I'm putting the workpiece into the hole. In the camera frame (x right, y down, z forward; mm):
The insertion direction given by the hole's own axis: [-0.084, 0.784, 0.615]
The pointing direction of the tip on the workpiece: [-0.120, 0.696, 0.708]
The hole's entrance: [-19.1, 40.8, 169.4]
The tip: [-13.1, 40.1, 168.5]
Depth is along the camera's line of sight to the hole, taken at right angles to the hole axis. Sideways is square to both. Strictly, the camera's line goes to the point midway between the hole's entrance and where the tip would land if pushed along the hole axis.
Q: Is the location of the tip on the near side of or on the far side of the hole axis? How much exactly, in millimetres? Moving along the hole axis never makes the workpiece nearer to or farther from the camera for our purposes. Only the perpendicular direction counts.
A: near side, 0.6 mm

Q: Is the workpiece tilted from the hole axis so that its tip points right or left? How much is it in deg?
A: left, 1.8°

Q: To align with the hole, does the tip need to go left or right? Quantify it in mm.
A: left, 5.8 mm

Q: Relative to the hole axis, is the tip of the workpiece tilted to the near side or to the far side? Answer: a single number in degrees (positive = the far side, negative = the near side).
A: +7.4
